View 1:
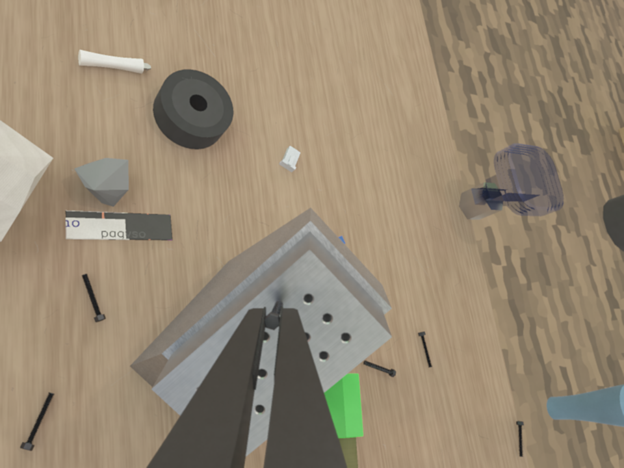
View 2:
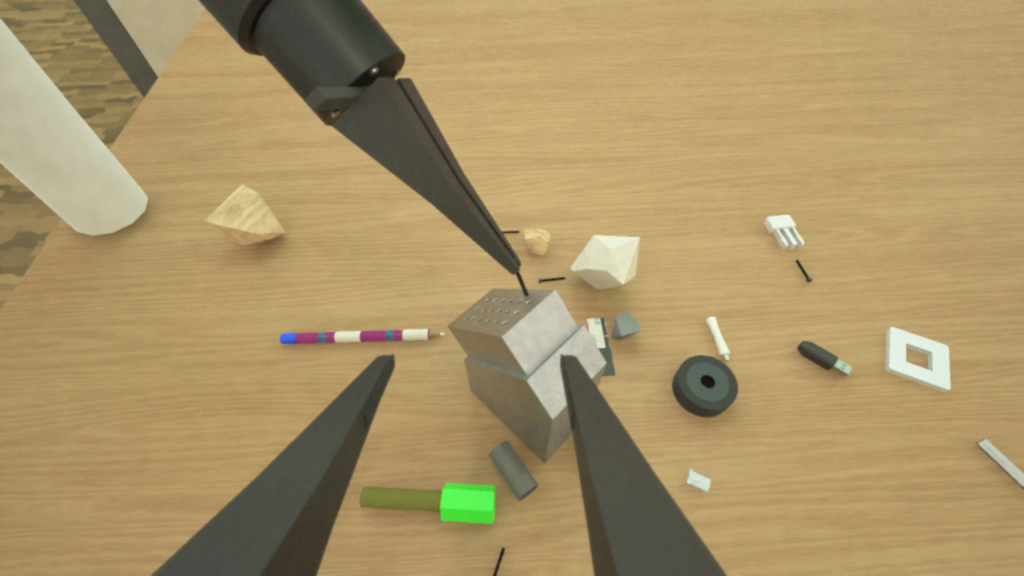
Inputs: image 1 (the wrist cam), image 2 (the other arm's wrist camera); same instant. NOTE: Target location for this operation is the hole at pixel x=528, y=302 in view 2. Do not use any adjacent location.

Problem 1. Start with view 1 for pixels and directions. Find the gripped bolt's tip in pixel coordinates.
[279, 304]
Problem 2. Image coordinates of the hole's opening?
[308, 299]
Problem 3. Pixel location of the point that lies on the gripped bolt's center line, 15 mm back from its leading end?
[275, 314]
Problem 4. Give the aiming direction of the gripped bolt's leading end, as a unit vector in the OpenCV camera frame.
[0.02, -0.08, 1.00]
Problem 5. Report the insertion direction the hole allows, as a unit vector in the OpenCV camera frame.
[0.00, -0.23, 0.97]
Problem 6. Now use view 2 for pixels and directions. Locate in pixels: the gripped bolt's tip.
[526, 295]
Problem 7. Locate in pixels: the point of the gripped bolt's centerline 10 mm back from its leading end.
[521, 281]
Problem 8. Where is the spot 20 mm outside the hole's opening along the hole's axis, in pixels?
[511, 274]
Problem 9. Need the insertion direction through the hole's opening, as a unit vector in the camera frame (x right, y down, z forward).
[0.51, 0.81, 0.30]
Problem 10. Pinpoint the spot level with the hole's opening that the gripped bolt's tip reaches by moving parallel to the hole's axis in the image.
[527, 296]
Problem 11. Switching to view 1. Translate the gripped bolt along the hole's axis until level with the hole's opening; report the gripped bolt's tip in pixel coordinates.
[279, 303]
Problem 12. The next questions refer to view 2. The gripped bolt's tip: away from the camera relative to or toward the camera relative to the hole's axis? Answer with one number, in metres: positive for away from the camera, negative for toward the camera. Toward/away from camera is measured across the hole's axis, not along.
0.0104
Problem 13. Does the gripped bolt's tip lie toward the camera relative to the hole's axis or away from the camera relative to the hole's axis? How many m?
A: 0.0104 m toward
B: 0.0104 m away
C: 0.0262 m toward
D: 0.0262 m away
B
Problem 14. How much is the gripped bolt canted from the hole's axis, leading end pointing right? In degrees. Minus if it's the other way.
-9
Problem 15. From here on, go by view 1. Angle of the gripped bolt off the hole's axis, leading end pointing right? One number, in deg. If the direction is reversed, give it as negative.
2
